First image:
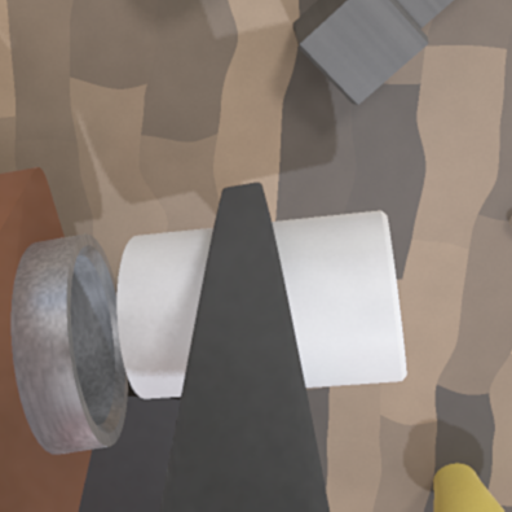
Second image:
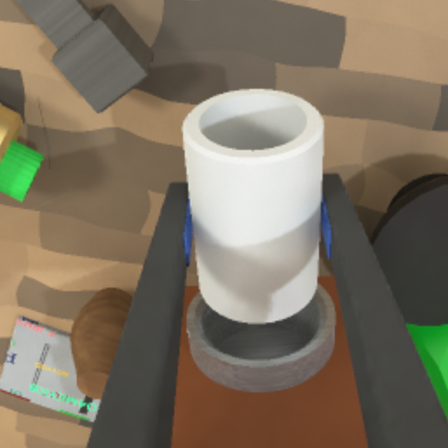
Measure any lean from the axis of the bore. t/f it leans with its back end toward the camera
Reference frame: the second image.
true

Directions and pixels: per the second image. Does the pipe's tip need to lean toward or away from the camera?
It needs to lean toward the camera.

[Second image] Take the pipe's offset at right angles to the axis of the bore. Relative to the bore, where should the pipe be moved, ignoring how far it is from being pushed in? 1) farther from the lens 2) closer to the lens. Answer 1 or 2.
2

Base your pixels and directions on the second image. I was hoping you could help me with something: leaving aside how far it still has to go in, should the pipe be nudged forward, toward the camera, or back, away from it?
forward
